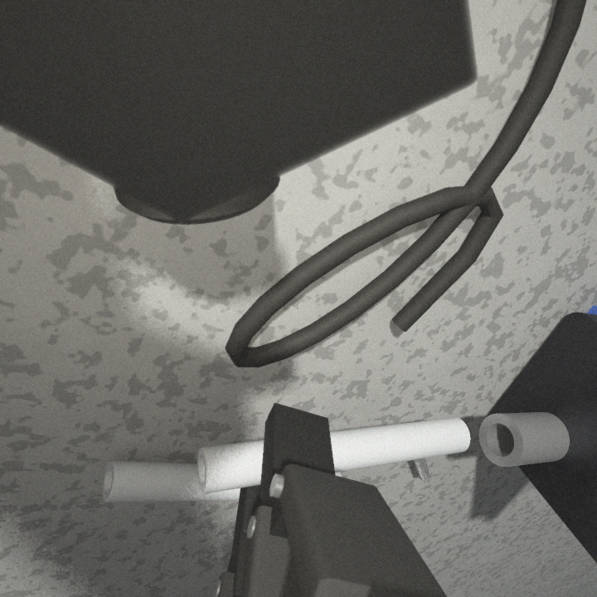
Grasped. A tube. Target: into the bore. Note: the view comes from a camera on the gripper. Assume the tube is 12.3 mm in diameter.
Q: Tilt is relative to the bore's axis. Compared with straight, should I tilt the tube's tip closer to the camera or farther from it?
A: Farther from the camera.
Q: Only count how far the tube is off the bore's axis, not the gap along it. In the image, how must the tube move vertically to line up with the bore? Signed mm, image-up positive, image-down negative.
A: -2.9 mm
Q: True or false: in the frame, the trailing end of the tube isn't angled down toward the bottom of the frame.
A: False
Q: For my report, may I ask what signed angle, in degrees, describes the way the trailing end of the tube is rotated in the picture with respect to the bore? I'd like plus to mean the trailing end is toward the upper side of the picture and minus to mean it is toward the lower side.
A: -3°
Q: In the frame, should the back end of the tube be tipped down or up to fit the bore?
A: up
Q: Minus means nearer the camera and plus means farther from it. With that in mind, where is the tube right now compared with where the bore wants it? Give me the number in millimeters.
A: -1.5 mm
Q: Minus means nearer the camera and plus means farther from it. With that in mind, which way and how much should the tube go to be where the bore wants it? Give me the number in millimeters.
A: +1.5 mm
